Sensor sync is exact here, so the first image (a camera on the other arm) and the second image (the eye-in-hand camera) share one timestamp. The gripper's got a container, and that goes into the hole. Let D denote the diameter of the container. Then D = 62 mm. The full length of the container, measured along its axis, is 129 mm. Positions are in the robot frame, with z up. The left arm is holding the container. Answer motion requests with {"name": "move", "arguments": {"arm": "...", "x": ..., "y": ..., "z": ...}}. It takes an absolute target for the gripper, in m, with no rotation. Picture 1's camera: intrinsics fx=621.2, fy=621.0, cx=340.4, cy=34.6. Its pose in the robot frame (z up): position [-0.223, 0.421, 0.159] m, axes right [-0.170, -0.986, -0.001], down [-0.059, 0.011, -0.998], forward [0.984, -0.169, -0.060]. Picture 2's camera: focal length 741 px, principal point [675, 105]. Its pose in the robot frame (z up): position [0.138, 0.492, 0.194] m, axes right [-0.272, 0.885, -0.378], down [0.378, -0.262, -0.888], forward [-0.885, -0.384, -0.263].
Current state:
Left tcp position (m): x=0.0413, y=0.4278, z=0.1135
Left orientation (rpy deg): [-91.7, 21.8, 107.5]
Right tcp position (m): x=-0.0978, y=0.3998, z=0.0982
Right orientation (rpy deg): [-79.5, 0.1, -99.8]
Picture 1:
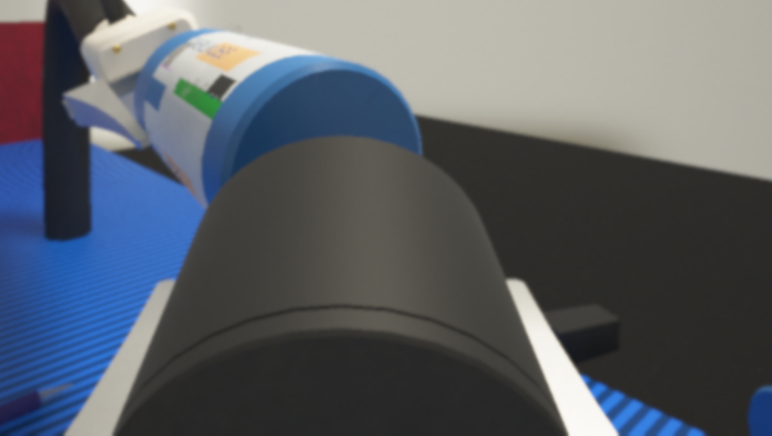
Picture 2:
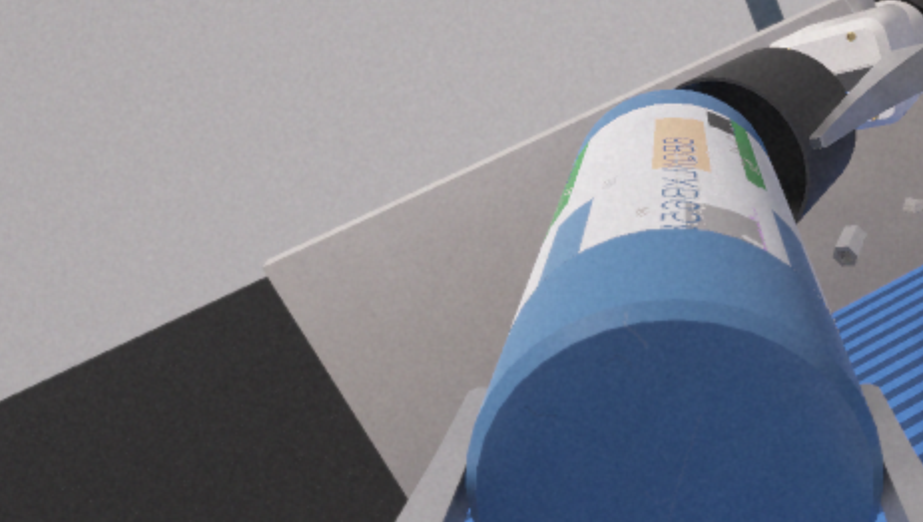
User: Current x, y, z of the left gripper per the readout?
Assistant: x=0.0413, y=0.4278, z=0.1135
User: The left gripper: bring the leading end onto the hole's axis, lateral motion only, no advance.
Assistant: {"name": "move", "arguments": {"arm": "left", "x": 0.0420, "y": 0.4254, "z": 0.1073}}
